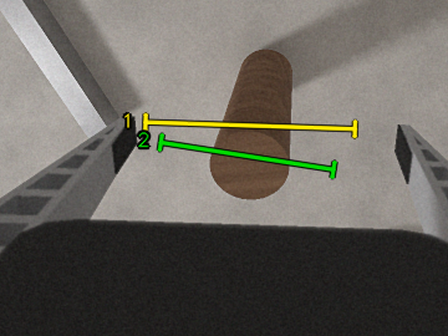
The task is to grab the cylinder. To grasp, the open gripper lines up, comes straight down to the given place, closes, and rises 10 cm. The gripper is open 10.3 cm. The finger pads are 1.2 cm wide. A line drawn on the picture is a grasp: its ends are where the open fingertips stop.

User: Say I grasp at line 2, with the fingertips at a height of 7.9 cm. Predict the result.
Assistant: A finger catches its edge, and pushes it aside.
